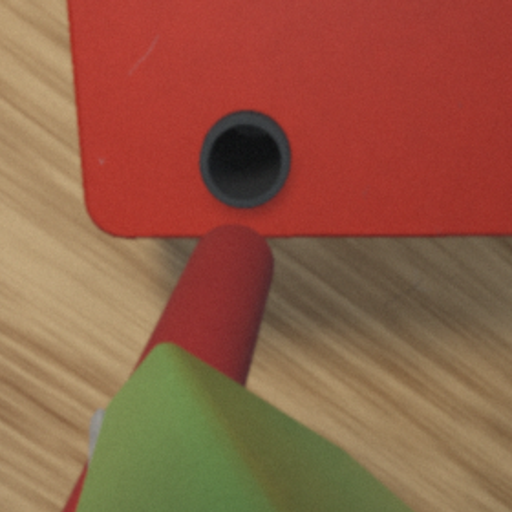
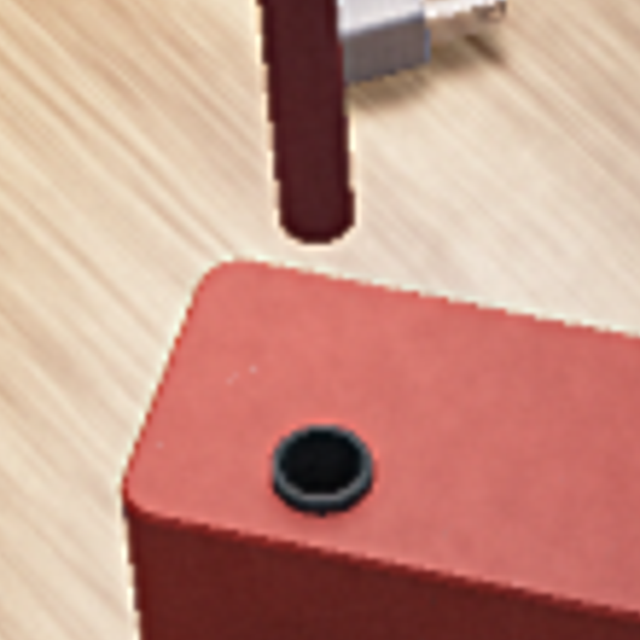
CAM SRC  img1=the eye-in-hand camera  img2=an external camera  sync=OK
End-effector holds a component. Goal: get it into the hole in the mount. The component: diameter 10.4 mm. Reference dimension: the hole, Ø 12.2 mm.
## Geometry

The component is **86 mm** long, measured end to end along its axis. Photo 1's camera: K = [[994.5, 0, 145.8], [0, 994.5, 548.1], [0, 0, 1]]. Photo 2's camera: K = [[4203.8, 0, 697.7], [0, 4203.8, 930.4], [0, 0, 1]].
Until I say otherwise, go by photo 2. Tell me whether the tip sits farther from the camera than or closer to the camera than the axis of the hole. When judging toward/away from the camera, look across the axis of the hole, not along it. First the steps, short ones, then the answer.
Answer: Photo 2: tip at (317, 219), hole at (321, 462)
Photo 1: tip at (232, 266), hole at (244, 163)
Let g be the gap along the axis, d the offset away from photo 2's camera, and s the offset to the right in photo 2
s ≈ 1.6 mm
In photo 2 it looks 32.8 mm out along the axis: 0.63 g + 0.77 d = 32.8
In photo 1 it looks 11.9 mm out along the axis: 0.27 g - 0.84 d - 0.46 s = 11.9
Solving: g = 50.6 mm, d = 1.2 mm
Answer: farther
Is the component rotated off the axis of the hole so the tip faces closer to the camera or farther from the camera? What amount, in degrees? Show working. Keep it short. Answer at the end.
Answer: Tip at (317, 219)
30 mm back along its center line: (301, 46)
If it were straight, that would be at (307, 60)
The difference has a component of 14.8 px farther from the camera
At about 5.62 px/mm, that's 14.8 / 5.62 = 2.6 mm
Its rear end leans asin(2.6 / 30) = 5° that way, so its tip points closer to the camera
Answer: closer, 5 degrees
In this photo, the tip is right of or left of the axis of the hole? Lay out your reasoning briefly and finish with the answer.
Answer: Tip at (317, 219), hole at (321, 462)
Gap along the axis ≈ 50.5 mm
Pushed straight in, it lands at (332, 456)
Its miss has a component of 10.9 px right
Scale that way ≈ 6.9 px/mm
Offset = 10.9 / 6.9 = 1.6 mm
Answer: right
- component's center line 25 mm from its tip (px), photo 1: (206, 337)
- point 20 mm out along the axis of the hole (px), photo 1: (237, 201)
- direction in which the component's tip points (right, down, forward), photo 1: [0.18, -0.53, 0.83]
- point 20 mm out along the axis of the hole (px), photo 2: (315, 372)
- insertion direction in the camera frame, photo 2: [-0.03, 0.54, 0.84]
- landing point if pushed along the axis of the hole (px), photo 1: (251, 153)
